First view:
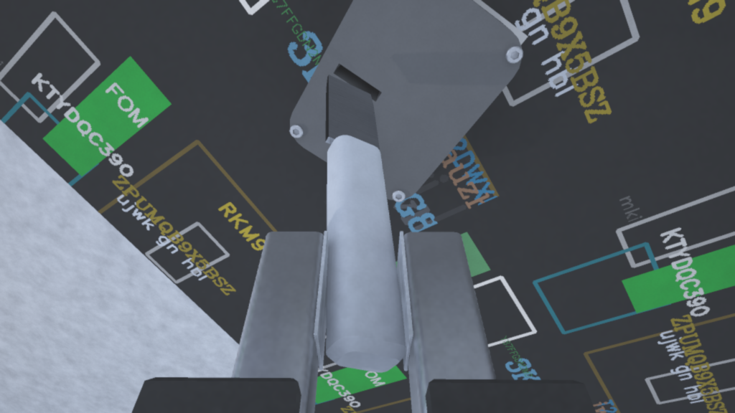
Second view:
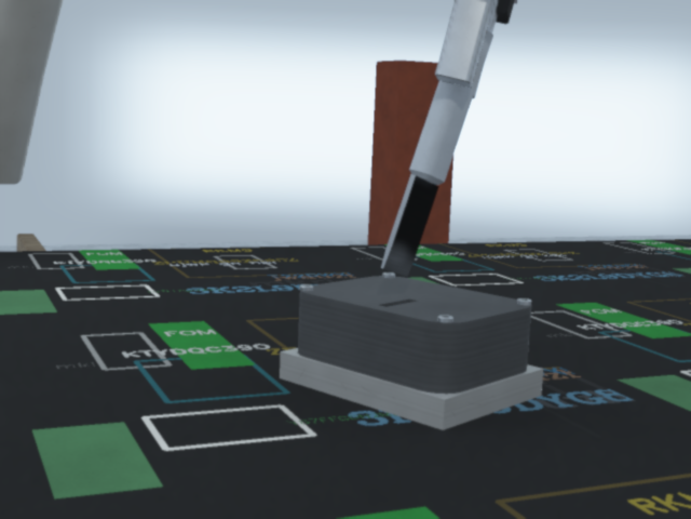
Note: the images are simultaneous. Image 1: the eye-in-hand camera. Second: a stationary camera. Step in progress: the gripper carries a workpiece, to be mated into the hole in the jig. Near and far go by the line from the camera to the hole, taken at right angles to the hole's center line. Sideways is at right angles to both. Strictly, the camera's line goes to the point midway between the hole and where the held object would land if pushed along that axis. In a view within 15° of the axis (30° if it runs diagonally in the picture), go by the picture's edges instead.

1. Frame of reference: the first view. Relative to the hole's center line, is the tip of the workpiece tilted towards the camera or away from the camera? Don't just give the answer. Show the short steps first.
Tip at (349, 85)
50 mm back along its center line: (355, 174)
If it were straight, that would be at (318, 134)
The difference has a component of 17.9 px away from the camera
At about 3.25 px/mm, that's 17.9 / 3.25 = 5.5 mm
Its back end leans asin(5.5 / 50) = 6° that way, so its tip points towards the camera
Answer: Towards
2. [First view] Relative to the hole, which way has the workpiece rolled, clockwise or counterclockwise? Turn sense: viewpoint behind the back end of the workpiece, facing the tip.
Counterclockwise
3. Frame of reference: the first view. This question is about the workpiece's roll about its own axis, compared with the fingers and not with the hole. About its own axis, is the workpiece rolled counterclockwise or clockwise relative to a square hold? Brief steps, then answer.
Across its tip, its midline runs from (328, 75) to (369, 95)
Square in the fingers, that would run from (325, 86) to (373, 85)
So it's rolled about 29° clockwise
Answer: Clockwise
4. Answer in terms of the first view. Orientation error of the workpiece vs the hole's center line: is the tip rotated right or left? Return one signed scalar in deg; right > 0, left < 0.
-17
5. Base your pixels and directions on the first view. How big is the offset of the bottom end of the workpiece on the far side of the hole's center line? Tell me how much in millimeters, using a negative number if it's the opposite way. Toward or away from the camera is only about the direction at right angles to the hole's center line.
-1.1
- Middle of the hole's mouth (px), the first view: (357, 82)
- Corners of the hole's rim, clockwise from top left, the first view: (339, 63), (381, 92), (375, 101), (333, 73)
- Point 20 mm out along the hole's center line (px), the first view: (349, 97)
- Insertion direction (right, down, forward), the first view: [0.14, -0.52, 0.84]
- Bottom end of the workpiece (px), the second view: (394, 272)
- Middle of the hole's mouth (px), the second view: (398, 302)
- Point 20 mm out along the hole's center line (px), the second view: (400, 254)
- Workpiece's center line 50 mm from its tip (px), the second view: (434, 154)
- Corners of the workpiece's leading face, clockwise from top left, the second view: (381, 267), (405, 275), (407, 276), (383, 268)
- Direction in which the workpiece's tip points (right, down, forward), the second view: [-0.32, 0.95, 0.01]
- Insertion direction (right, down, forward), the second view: [-0.04, 0.99, 0.16]
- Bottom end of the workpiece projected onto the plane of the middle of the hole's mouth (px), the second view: (392, 303)
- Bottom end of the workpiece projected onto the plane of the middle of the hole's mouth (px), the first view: (354, 77)
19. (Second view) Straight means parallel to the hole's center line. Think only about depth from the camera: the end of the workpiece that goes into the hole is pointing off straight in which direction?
Toward the camera
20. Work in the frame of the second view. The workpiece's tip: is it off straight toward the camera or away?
Toward, by 9°.
